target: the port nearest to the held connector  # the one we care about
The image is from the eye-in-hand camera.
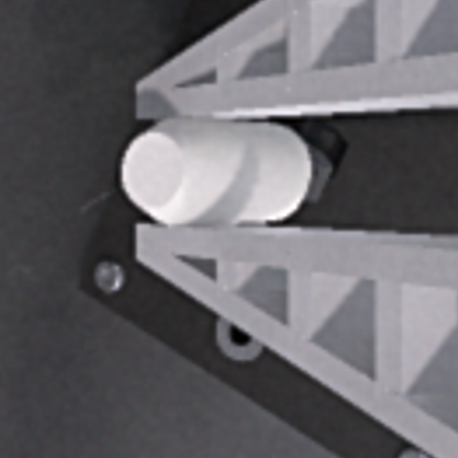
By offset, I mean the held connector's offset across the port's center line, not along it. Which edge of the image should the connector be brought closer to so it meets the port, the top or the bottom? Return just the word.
top

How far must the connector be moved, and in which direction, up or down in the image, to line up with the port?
3.3 mm up

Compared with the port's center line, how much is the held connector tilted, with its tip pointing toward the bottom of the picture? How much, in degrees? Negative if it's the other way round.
1.1

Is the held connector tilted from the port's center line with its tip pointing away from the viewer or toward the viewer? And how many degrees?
Toward, 2.2 degrees

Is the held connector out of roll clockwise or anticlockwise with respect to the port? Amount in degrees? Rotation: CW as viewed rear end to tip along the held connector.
Clockwise, 1.8 degrees
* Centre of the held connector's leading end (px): (306, 172)
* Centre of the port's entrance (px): (319, 151)
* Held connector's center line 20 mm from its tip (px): (242, 171)
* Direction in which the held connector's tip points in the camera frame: [0.56, 0.01, 0.83]
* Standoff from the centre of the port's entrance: 2.2 mm
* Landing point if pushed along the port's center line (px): (312, 172)
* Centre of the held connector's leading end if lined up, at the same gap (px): (314, 150)
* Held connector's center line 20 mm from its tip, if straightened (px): (247, 174)
